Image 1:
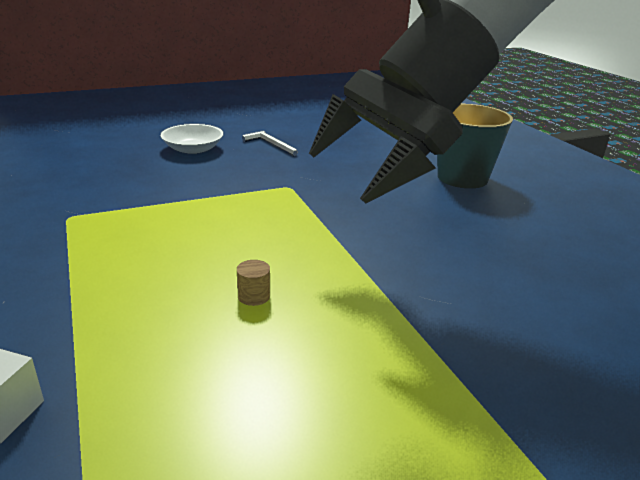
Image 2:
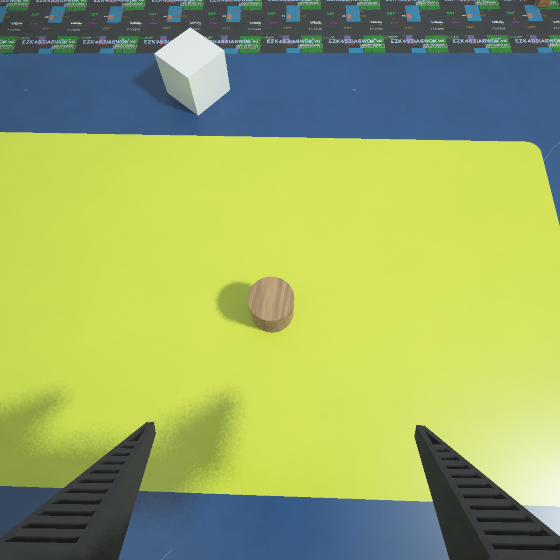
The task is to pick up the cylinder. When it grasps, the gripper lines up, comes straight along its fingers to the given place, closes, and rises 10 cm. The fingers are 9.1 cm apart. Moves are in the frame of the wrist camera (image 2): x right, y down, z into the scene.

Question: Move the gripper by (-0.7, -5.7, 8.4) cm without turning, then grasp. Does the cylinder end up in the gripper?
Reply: No.

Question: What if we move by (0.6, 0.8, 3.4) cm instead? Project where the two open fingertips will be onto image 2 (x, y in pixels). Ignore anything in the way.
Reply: (194, 418) and (403, 420)

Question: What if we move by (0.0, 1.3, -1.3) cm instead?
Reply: (143, 483) and (428, 487)

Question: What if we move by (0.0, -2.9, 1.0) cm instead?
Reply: (163, 341) and (406, 343)

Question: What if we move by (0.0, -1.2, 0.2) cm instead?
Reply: (157, 393) and (412, 395)

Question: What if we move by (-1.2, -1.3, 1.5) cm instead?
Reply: (136, 380) and (370, 382)

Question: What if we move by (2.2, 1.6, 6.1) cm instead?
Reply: (236, 415) and (418, 417)
